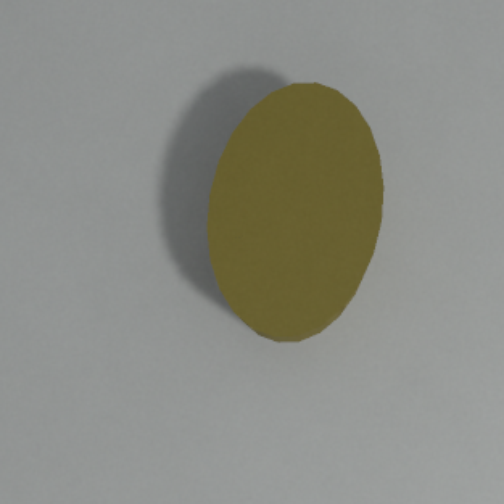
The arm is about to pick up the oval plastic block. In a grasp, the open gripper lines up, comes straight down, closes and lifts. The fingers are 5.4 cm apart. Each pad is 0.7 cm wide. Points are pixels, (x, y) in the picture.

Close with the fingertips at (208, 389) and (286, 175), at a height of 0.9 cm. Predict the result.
A finger hits the oval plastic block on the way in.
